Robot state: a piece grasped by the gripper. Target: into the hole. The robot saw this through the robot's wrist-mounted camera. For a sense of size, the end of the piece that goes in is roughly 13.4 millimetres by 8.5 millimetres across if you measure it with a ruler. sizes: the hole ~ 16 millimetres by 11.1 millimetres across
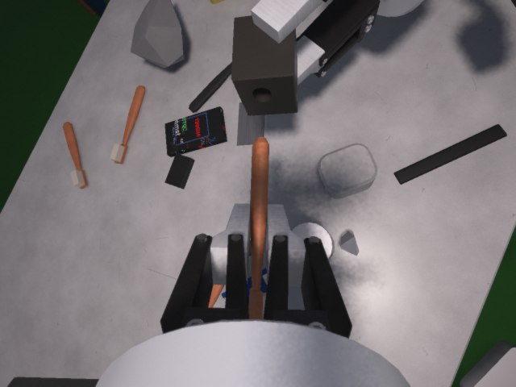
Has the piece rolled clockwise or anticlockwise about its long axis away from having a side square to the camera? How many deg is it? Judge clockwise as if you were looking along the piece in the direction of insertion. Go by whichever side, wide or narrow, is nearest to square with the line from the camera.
19° clockwise
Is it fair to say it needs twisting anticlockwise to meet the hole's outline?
Yes
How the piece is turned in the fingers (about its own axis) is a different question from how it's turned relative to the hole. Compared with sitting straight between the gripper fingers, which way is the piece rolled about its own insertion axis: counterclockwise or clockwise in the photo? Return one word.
clockwise
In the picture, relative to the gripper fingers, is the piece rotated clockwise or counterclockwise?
It's rotated clockwise.
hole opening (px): (262, 95)
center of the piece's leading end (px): (260, 139)
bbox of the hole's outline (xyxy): [252, 87, 271, 101]
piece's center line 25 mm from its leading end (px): (259, 180)
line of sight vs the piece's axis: 69°
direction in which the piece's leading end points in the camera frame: [0.03, -0.99, 0.17]
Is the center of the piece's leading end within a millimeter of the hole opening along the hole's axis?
no
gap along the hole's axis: 30 mm
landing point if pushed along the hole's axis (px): (261, 93)
